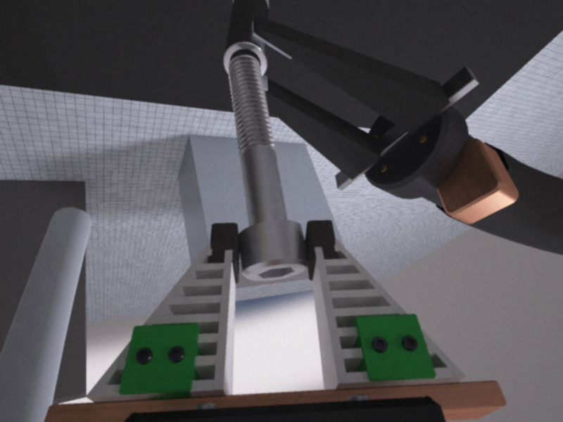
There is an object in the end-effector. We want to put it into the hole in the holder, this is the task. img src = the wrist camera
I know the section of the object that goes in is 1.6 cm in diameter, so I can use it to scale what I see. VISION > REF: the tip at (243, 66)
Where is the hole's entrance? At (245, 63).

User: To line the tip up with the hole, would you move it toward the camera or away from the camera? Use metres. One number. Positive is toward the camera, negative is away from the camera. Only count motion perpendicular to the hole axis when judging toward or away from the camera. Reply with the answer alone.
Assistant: -0.0056
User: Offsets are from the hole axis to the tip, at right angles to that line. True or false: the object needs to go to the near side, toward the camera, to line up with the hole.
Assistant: False
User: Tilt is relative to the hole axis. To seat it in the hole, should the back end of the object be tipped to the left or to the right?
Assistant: left
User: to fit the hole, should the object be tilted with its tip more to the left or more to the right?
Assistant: right
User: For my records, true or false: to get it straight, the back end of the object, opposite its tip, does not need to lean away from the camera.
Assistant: True
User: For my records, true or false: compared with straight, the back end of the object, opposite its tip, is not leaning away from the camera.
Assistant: False
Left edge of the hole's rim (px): (229, 61)
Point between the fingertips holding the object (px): (272, 233)
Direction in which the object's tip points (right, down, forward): [-0.16, -0.90, 0.40]
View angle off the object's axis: 43 degrees
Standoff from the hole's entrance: 0.0124 m
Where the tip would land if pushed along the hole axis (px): (245, 53)
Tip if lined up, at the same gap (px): (243, 77)
